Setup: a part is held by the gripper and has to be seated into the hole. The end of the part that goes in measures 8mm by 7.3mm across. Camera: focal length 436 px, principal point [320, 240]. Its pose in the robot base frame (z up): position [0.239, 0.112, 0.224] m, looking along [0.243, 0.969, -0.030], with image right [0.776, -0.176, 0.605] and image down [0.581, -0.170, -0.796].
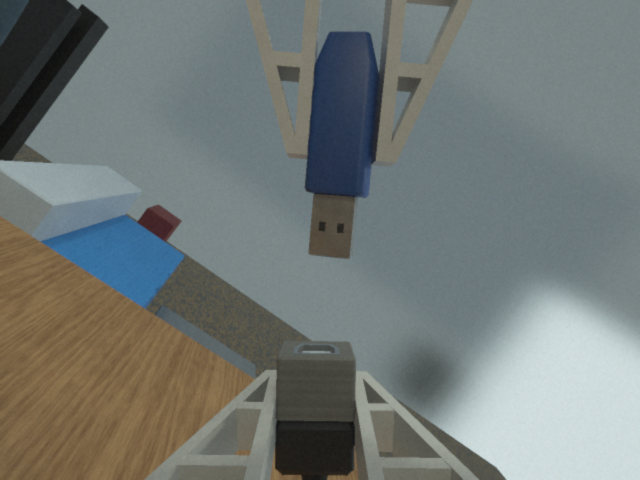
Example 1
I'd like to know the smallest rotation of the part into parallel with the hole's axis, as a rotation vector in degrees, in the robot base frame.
[-4, -3, -2]
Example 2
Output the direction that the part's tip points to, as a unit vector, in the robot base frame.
[0.53, -0.08, -0.85]
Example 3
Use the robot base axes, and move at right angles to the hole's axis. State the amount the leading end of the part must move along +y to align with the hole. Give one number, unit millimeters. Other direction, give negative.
12.5
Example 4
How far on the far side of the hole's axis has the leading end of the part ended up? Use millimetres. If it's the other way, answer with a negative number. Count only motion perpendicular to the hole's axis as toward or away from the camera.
-12.4
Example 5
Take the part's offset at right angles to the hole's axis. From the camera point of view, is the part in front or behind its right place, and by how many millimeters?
In front, 12.4 mm
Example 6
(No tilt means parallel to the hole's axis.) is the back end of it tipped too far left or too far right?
right
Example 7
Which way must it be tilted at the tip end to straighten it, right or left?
right
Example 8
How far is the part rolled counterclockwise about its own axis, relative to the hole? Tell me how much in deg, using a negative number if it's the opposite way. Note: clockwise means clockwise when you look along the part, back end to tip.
-12
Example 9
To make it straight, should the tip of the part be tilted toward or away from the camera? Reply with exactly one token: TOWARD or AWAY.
TOWARD
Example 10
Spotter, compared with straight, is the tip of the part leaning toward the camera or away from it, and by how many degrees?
Away from the camera, 4°
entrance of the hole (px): [316, 348]
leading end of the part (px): [331, 255]
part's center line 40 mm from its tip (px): [350, 48]
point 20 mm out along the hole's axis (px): [317, 260]
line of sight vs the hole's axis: 76°
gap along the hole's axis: 21.6 mm
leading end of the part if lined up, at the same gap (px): [318, 253]
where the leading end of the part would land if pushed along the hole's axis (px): [330, 364]
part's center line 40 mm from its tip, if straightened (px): [335, 53]
